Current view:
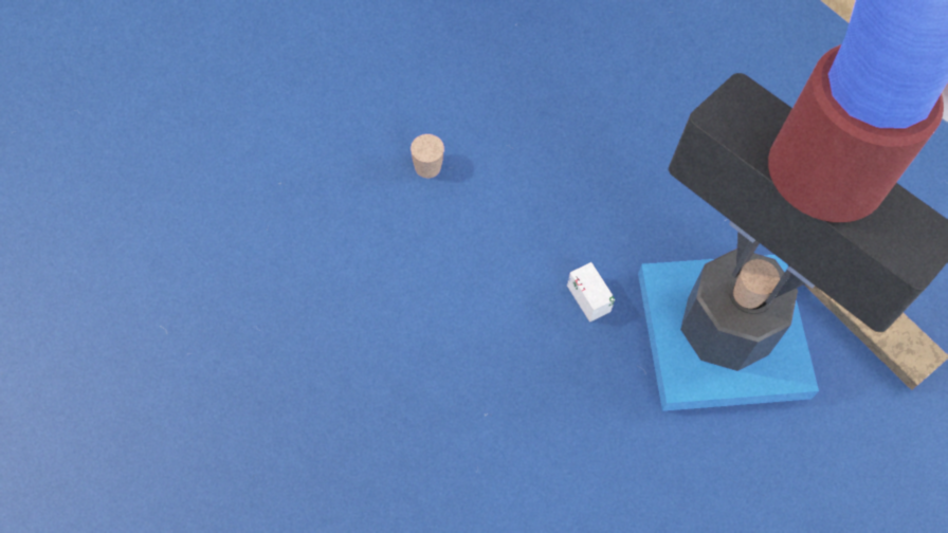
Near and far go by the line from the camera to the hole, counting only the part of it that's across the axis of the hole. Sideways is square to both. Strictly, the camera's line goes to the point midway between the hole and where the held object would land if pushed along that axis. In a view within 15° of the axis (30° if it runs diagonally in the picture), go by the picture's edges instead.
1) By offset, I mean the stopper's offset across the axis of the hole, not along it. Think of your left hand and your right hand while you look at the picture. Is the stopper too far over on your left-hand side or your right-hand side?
It's too far over on the left-hand side.
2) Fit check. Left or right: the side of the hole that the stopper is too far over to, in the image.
Left
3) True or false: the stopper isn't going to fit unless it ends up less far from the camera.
False
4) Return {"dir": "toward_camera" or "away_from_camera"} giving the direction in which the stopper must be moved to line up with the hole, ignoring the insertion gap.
{"dir": "away_from_camera"}
